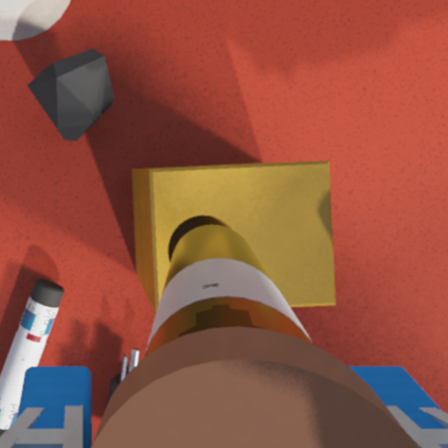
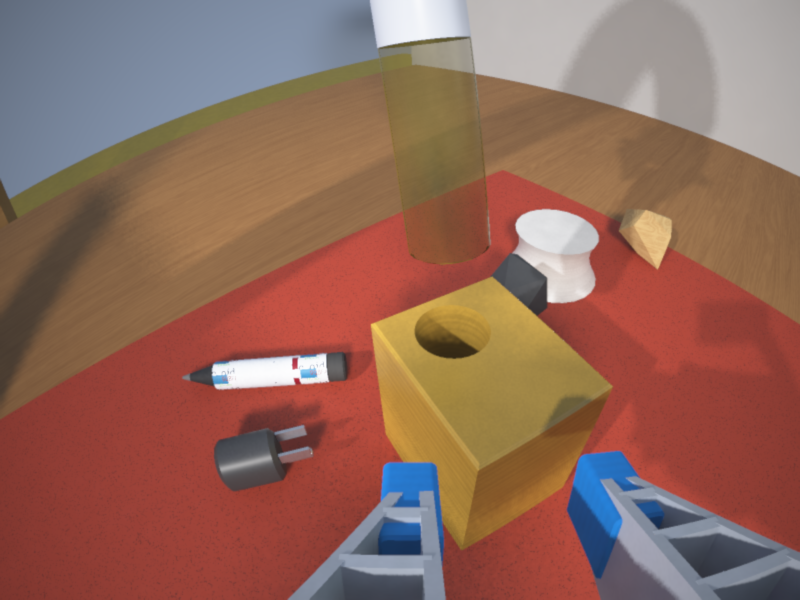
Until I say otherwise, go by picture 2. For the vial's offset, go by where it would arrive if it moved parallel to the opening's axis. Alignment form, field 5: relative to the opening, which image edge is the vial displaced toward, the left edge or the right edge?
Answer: Left edge
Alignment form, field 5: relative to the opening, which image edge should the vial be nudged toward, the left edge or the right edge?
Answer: Right edge
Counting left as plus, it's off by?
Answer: 1.9 mm
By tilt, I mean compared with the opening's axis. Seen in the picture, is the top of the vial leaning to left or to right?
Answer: left
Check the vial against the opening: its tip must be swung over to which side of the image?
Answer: Left
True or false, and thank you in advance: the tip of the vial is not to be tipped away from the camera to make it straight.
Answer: False
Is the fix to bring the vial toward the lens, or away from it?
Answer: Toward the lens, 4.2 mm.
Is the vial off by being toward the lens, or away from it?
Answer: Away from the lens, 4.2 mm.
